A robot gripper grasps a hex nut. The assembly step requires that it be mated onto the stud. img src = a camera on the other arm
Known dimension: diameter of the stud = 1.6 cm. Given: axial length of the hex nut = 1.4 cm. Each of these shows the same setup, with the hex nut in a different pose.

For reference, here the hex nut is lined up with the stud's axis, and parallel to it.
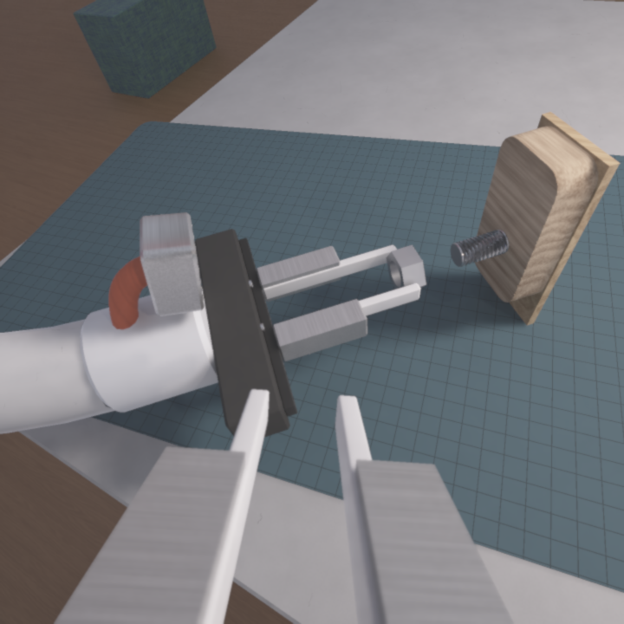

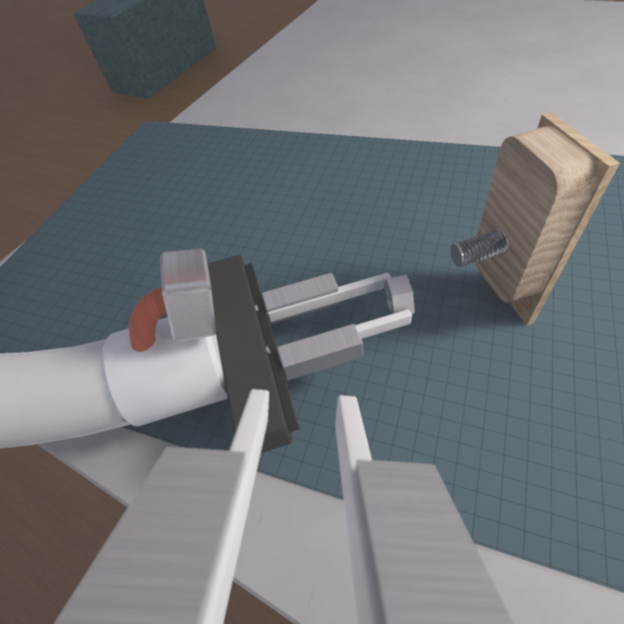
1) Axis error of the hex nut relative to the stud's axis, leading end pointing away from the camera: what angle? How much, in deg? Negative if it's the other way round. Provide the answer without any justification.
-5

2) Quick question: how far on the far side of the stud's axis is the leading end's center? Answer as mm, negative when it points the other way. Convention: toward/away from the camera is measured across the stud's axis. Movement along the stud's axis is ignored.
23

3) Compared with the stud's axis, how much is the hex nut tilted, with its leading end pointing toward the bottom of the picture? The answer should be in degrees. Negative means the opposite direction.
7

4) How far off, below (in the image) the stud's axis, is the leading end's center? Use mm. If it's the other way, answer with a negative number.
16

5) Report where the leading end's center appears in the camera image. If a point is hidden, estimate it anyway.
(408, 295)

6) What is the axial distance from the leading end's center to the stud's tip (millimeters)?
29 mm

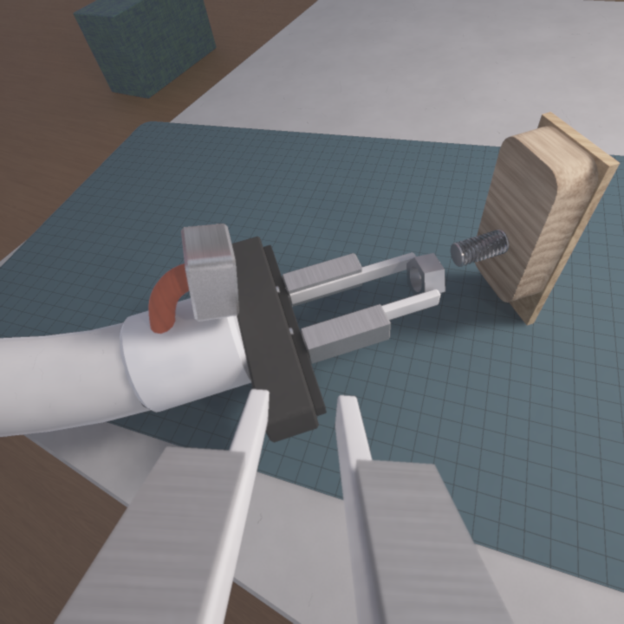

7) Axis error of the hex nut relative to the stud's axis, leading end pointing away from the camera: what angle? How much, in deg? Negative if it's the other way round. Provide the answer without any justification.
5

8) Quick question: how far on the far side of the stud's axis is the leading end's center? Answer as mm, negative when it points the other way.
12

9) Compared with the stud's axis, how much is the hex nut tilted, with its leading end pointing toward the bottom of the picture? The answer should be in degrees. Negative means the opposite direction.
4

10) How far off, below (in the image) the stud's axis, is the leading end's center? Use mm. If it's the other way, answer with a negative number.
8

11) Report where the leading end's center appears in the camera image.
(434, 274)

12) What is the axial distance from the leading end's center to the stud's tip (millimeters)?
12 mm

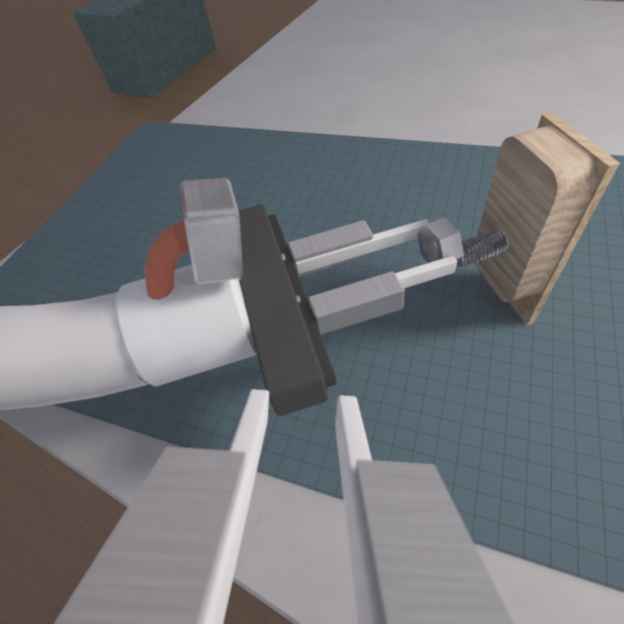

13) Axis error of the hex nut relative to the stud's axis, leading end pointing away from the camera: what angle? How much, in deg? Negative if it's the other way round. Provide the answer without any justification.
5

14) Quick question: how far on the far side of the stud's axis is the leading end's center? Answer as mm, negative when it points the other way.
-4

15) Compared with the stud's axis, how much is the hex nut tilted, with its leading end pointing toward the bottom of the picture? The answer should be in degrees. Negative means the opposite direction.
-5

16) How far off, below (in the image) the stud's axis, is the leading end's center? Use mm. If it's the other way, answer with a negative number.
-10

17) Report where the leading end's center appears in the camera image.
(449, 240)

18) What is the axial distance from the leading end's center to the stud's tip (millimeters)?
3 mm

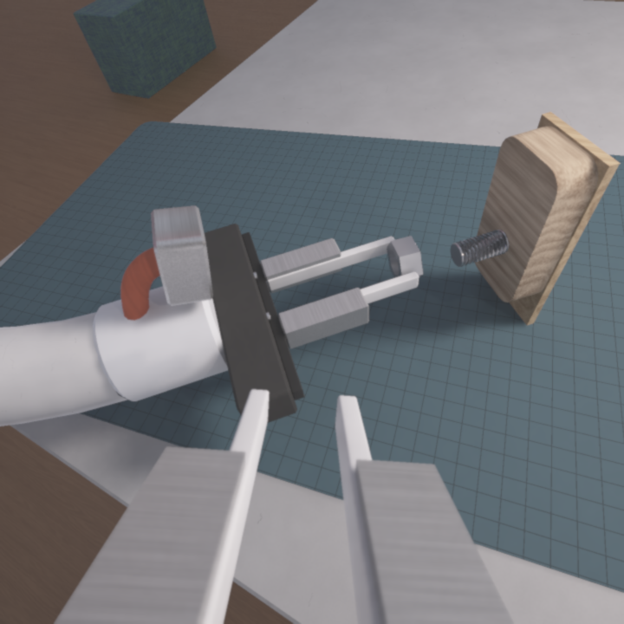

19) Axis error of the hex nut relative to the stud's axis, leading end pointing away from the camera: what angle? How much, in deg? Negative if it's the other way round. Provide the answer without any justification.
-2

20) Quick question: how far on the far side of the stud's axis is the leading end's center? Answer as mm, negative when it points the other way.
10

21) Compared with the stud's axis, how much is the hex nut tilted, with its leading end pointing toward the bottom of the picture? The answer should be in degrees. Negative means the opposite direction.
2

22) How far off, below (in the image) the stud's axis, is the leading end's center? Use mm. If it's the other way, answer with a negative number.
-6

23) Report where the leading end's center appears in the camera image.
(414, 257)

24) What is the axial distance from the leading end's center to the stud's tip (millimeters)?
22 mm

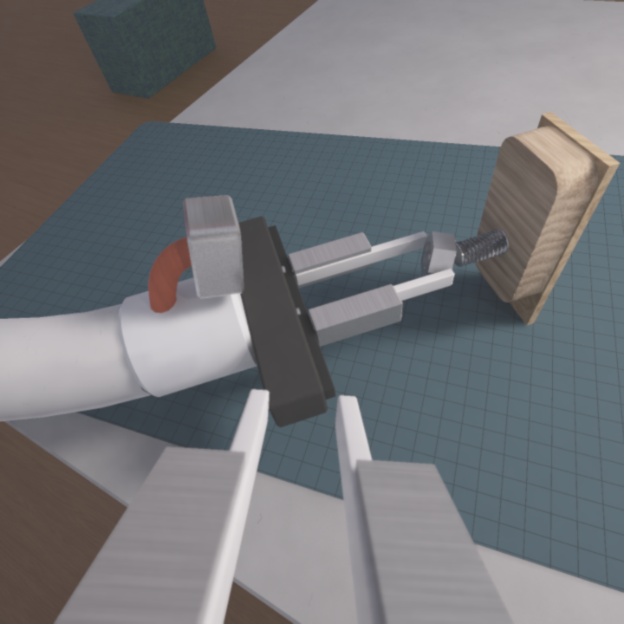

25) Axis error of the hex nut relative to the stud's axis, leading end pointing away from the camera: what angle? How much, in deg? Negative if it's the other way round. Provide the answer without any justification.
-6

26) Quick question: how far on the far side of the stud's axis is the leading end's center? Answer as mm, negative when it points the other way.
-2

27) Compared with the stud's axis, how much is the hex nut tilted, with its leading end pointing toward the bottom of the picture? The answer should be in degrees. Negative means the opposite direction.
25

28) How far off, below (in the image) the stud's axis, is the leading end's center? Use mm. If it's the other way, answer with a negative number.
0

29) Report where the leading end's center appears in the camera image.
(448, 258)

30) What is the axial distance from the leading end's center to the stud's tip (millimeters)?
6 mm

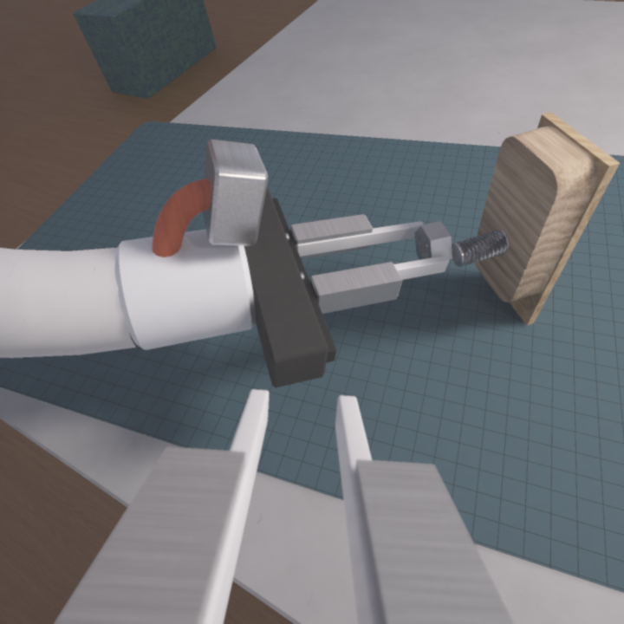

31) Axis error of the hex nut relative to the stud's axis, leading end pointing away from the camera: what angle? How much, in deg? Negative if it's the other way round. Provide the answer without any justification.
0

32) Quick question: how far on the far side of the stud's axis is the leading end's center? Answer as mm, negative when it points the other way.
12

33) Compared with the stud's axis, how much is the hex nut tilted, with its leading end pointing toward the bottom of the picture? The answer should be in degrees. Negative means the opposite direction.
3

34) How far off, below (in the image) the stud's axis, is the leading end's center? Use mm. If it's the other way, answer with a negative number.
-10

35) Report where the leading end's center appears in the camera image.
(442, 243)

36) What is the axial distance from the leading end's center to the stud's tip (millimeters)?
1 mm

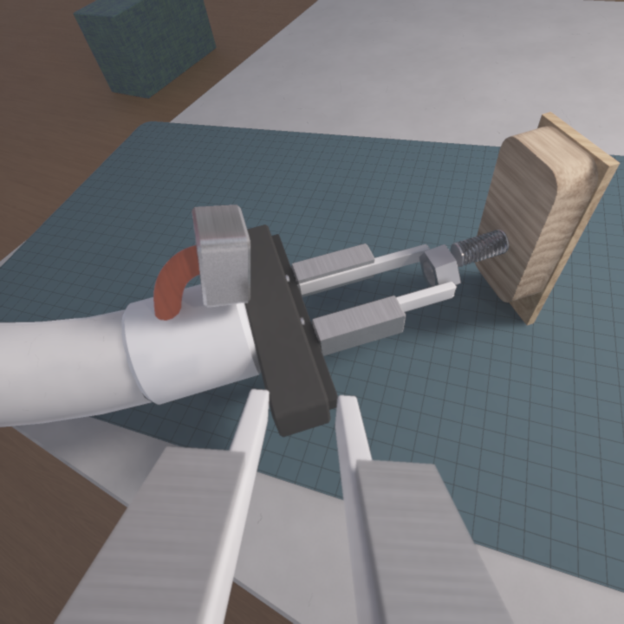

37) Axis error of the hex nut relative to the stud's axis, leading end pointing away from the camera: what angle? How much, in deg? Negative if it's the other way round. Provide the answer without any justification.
-4

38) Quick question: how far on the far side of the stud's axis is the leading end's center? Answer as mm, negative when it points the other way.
2

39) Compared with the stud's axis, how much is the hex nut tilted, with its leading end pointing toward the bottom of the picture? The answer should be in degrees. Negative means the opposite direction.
-3

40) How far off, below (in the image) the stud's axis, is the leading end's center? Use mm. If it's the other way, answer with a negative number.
5

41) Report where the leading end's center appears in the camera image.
(449, 266)

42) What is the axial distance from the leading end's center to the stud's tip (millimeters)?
5 mm
